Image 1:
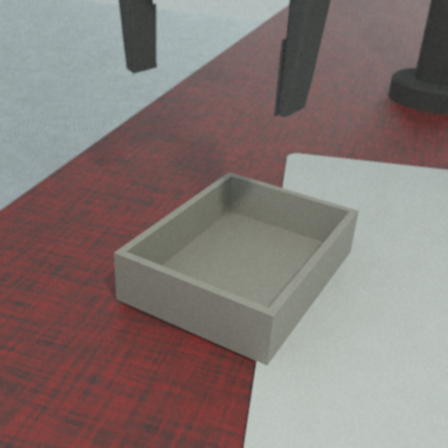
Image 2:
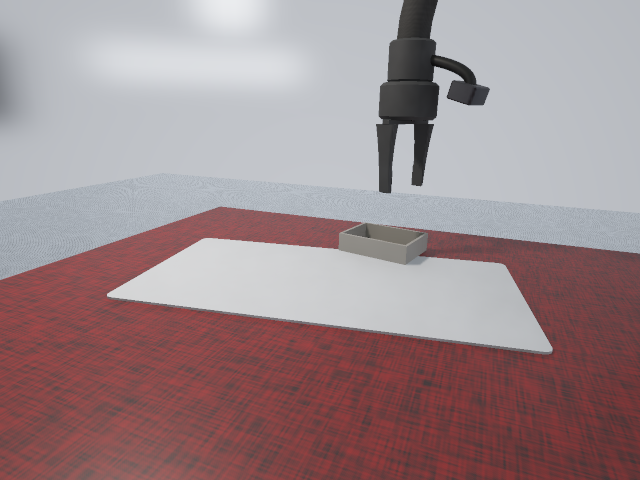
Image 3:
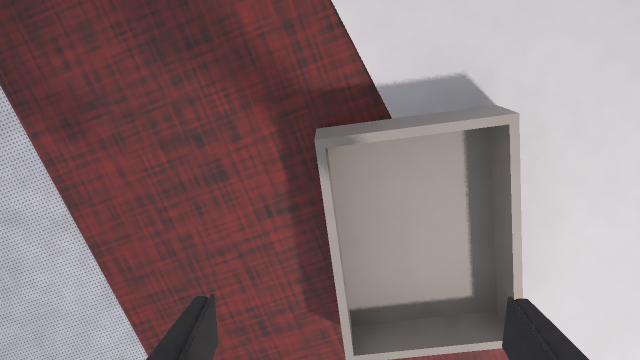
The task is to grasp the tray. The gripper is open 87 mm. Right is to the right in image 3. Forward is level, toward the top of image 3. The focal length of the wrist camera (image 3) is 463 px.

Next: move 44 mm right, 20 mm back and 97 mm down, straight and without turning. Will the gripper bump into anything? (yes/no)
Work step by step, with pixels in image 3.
Path of the gripper's tip: (359, 320) to (434, 248)
Height above the table: 92 mm to -5 mm
After 73 mm, a finger hits the tray at (516, 282).
Answer: yes

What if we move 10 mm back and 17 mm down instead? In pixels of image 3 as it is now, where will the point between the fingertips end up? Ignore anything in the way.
(355, 317)

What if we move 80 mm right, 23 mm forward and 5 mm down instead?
(633, 247)

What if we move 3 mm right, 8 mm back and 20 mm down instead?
(363, 309)
